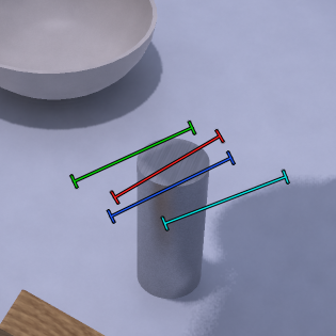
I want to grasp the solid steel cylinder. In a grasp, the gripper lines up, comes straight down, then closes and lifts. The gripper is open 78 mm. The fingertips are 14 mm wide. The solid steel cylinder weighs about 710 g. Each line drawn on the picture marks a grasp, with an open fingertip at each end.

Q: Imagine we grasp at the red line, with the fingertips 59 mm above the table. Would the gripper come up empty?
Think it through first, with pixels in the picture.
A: Open fingertips: [114, 197] and [219, 136]
Way in: clear.
The fingers overlap it by 26 mm from their tips.
They only catch its edge, so the first finger pushes it aside.
Answer: Yes.
